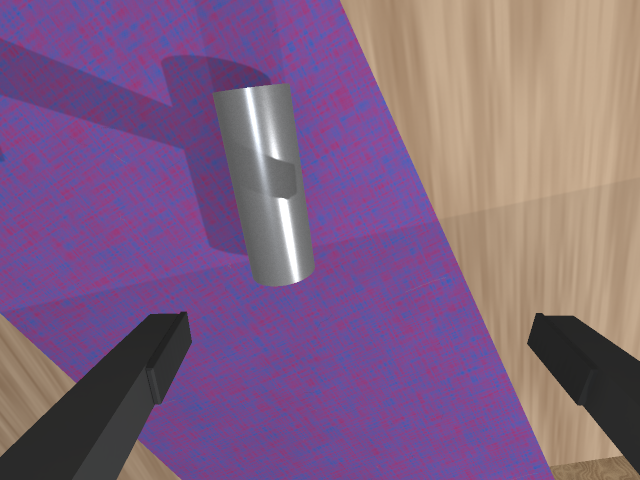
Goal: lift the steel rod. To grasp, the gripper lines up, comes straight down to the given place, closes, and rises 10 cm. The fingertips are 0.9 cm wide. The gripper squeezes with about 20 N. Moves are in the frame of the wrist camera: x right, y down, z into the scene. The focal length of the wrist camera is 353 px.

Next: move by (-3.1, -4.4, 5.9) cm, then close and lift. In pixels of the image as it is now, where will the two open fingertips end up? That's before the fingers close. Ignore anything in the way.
(167, 179) and (365, 180)

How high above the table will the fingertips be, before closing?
0.7 cm

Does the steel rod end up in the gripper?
Yes.

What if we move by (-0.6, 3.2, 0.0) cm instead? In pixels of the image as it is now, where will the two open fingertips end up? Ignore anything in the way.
(166, 467) and (506, 467)

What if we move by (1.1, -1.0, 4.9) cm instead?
(268, 266) and (481, 267)

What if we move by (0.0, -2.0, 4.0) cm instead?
(232, 239) and (461, 240)
